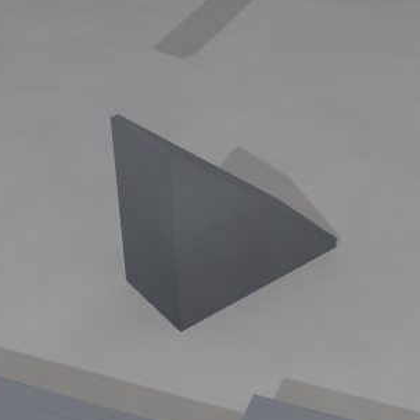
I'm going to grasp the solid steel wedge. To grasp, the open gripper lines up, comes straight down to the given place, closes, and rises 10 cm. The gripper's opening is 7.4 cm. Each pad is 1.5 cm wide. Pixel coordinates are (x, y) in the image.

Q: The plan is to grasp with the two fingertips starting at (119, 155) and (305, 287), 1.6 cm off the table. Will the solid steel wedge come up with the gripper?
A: Yes.
